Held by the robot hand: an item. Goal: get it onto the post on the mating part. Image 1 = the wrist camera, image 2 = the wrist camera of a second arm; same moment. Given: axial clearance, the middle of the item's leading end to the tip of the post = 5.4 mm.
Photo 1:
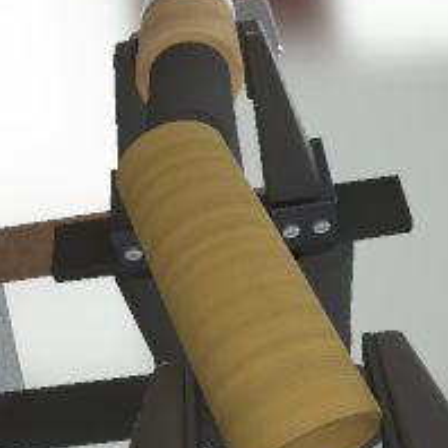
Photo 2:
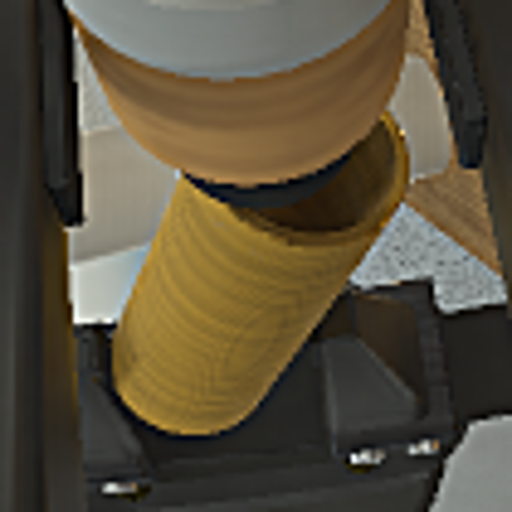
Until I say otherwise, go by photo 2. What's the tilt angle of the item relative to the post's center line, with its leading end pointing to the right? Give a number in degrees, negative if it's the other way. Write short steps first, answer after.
Leading end at (307, 151)
50 mm back along its center line: (193, 355)
If it were straight, that would be at (312, 265)
The difference has a component of 125.1 px to the left
At about 8.62 px/mm, that's 125.1 / 8.62 = 14.5 mm
Its back end leans asin(14.5 / 50) = 17° that way, so its leading end points to the right
Final answer: +17

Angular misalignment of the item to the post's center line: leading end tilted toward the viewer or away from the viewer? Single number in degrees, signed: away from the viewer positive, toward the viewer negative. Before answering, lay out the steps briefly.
Leading end at (307, 151)
50 mm back along its center line: (193, 355)
If it were straight, that would be at (312, 265)
The difference has a component of 83.8 px toward the viewer
At about 8.08 px/mm, that's 83.8 / 8.08 = 10.4 mm
Its back end leans asin(10.4 / 50) = 12° that way, so its leading end points away from the viewer
Final answer: +12

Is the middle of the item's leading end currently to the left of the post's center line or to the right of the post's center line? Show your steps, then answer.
Leading end at (307, 151), post at (263, 134)
Gap along the axis ≈ 5.4 mm
Pushed straight on, it lands at (306, 134)
Its miss has a component of 42.5 px to the right
Scale that way ≈ 12.04 px/mm
Offset = 42.5 / 12.04 = 3.5 mm
Final answer: Right

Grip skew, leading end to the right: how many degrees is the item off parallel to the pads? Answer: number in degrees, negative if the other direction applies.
+17
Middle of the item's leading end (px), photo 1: (171, 165)
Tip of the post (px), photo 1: (191, 141)
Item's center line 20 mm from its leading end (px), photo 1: (216, 257)
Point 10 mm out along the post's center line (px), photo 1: (192, 176)
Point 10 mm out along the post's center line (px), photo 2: (268, 165)
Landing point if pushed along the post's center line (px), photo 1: (171, 147)
